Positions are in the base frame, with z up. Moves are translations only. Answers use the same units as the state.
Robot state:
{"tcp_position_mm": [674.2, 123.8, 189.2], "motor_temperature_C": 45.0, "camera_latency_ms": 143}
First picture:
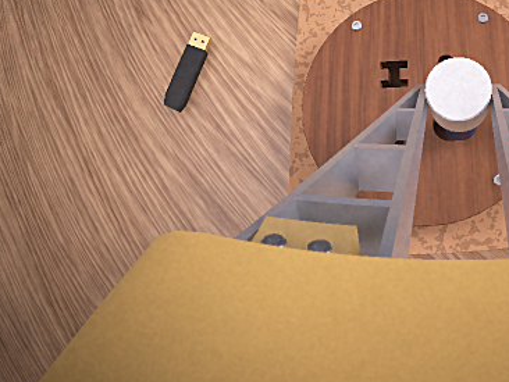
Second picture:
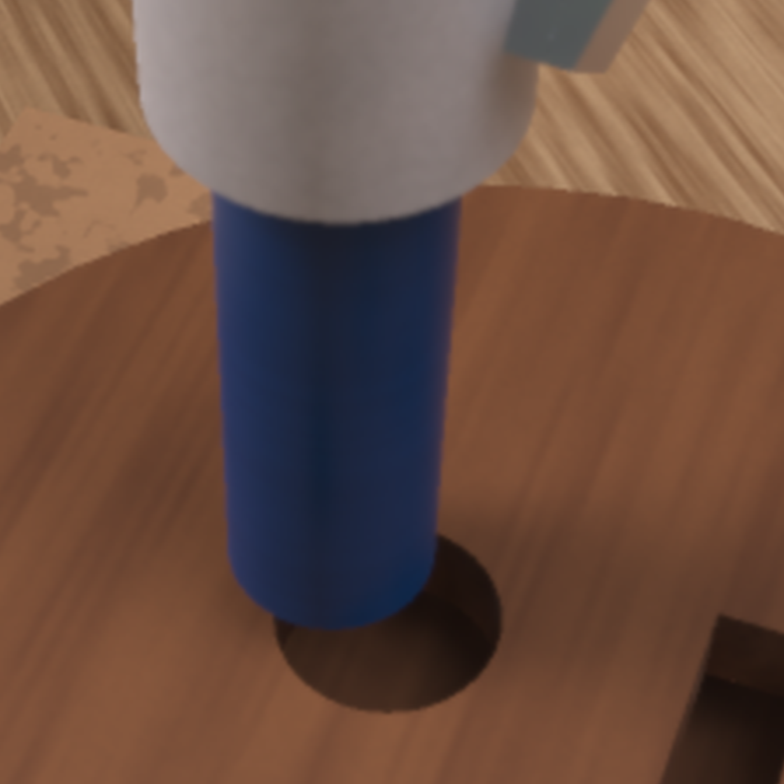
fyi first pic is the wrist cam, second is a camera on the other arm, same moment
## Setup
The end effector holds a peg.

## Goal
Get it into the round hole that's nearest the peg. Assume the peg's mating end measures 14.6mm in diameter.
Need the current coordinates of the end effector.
[674.2, 123.8, 189.2]

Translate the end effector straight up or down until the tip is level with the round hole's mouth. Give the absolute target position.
[674.2, 123.8, 186.3]
